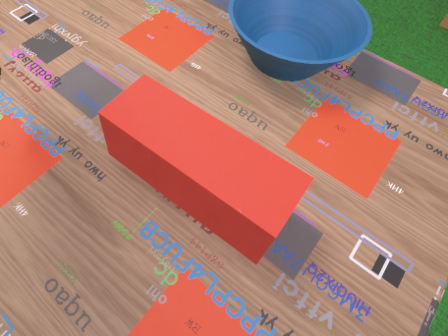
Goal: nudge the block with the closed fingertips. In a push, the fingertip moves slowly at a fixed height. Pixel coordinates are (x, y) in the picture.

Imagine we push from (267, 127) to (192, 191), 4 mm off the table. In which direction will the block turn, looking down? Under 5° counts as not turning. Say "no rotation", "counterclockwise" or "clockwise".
clockwise
